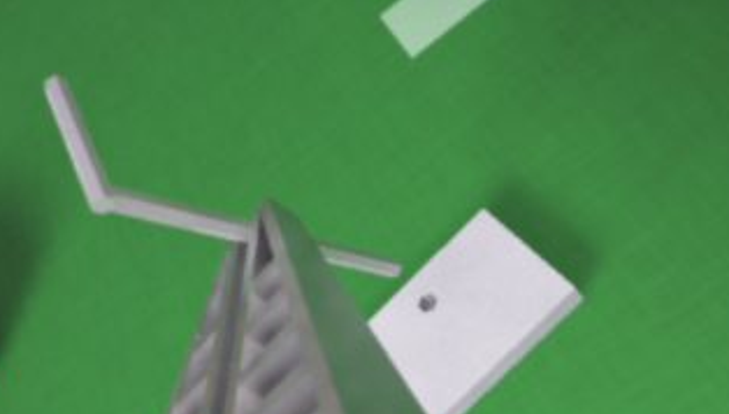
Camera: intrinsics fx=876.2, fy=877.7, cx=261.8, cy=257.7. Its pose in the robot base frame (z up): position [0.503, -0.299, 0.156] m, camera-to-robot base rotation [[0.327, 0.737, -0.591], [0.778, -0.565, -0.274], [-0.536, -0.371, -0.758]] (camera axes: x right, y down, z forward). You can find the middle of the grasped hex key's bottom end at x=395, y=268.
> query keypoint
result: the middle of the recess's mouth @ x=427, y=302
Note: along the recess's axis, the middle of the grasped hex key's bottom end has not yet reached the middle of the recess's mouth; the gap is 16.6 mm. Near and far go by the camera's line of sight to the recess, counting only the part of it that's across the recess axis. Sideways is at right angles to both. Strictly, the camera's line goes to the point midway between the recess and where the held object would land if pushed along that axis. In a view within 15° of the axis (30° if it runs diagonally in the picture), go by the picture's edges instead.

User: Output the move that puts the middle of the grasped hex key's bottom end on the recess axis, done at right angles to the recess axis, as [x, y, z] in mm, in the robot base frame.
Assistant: [2.2, -0.5, 0.0]
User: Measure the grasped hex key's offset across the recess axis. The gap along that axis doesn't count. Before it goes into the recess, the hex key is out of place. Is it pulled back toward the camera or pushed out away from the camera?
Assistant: Pushed out
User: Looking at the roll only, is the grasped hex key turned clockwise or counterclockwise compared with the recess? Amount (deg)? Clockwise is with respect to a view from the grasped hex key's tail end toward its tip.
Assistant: Can't tell exactly from this view: somewhere between 22.0° clockwise and 13.0° counterclockwise. A closer look or another angle would help.
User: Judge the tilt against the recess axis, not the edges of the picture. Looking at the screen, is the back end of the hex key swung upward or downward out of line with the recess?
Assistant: downward
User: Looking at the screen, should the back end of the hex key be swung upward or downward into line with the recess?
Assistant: upward
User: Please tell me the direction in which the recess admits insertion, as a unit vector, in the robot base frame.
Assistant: [0.00, 0.00, -1.00]
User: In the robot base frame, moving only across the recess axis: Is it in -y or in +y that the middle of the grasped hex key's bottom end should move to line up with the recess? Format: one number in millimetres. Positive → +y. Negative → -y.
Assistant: -1
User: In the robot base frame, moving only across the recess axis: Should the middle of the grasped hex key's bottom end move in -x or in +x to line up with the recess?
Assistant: +x
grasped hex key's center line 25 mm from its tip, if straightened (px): x=340, y=221
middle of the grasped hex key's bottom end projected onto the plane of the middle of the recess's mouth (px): x=425, y=294
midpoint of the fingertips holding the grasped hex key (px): x=262, y=227
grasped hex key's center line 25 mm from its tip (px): x=319, y=249
